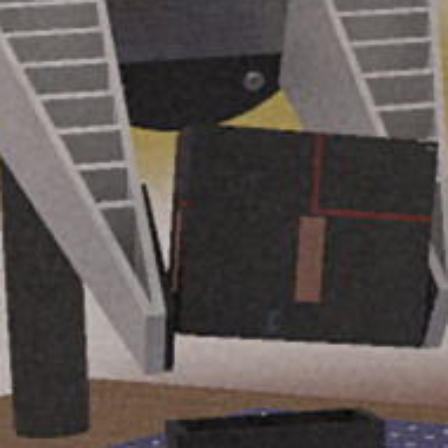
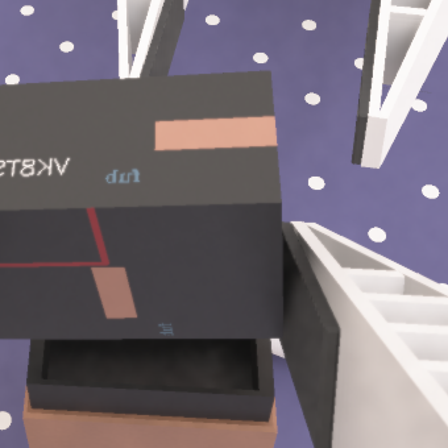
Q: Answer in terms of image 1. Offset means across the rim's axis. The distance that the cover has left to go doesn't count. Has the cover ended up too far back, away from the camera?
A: No
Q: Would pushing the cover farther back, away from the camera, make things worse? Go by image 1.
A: No
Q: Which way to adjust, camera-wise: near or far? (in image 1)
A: Far.
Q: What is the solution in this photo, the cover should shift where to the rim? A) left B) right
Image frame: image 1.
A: A
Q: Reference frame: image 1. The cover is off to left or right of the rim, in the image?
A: Right
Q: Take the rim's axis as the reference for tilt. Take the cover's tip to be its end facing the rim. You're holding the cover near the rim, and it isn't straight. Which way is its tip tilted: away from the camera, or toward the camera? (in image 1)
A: toward
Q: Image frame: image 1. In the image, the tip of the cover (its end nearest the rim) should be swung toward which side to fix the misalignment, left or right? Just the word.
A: right
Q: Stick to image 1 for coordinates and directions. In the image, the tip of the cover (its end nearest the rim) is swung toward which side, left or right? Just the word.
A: left
